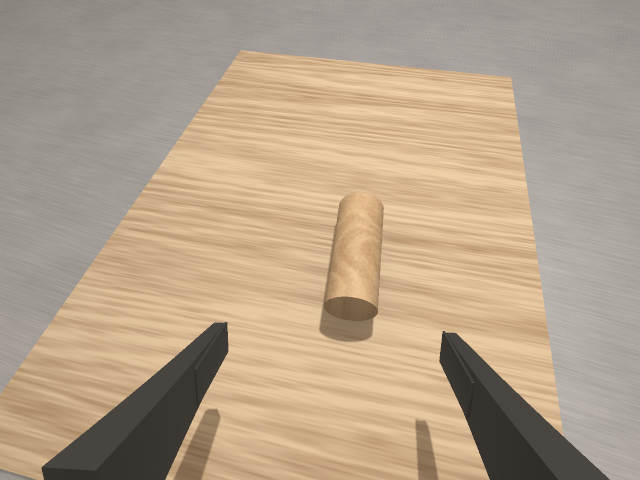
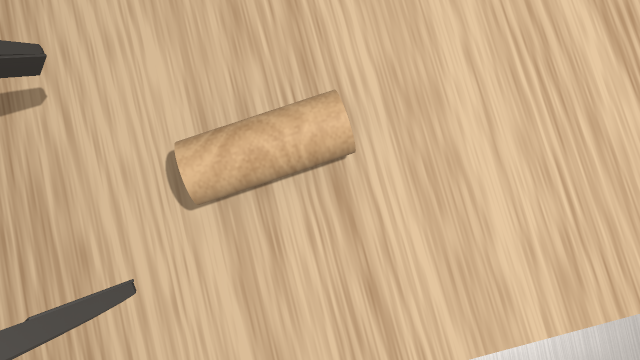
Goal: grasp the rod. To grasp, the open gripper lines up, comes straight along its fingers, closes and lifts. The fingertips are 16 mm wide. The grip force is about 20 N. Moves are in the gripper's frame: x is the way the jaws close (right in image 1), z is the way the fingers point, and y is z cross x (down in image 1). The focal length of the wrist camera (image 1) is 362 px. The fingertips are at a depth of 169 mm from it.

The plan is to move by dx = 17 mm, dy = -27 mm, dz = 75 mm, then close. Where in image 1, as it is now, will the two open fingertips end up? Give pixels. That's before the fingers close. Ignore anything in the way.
(285, 243) and (439, 248)

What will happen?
It's held firmly, and lifts cleanly.

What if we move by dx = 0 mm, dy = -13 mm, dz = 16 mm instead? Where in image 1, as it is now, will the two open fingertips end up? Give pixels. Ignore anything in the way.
(236, 297) and (434, 305)

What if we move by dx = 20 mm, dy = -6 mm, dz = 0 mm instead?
(270, 327) and (487, 336)
